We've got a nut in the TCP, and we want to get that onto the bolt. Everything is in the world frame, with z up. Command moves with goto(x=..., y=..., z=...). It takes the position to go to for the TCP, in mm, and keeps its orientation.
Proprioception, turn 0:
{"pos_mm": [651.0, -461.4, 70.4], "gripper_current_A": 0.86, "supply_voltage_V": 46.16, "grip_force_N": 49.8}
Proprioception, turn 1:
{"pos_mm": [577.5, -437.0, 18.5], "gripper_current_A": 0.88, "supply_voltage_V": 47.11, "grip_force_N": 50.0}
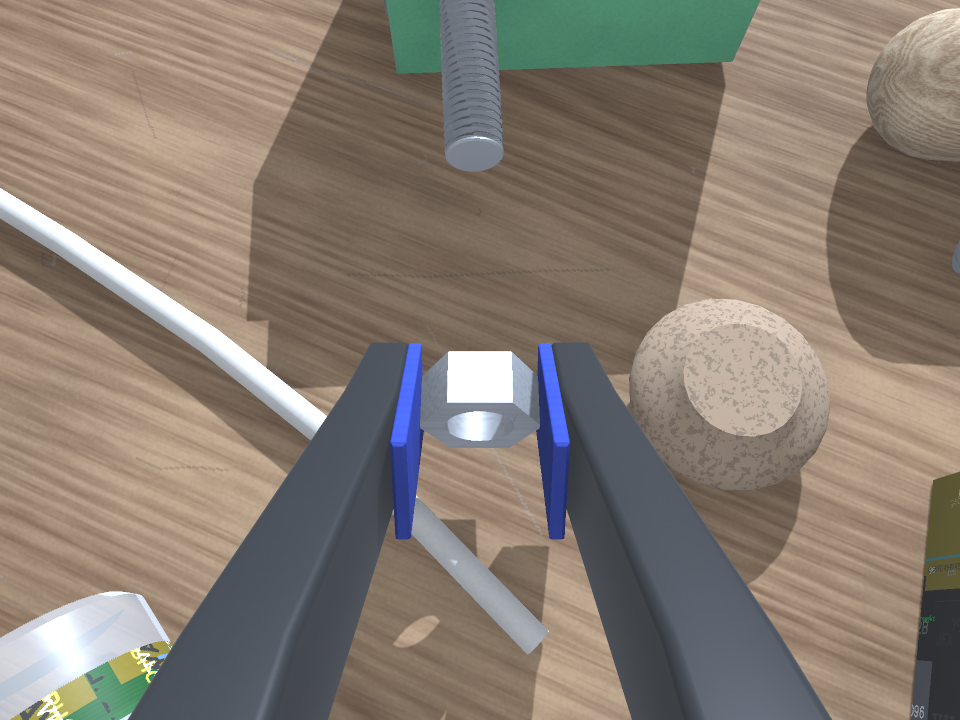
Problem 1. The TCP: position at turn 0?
[651.0, -461.4, 70.4]
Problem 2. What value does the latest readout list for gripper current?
0.88 A
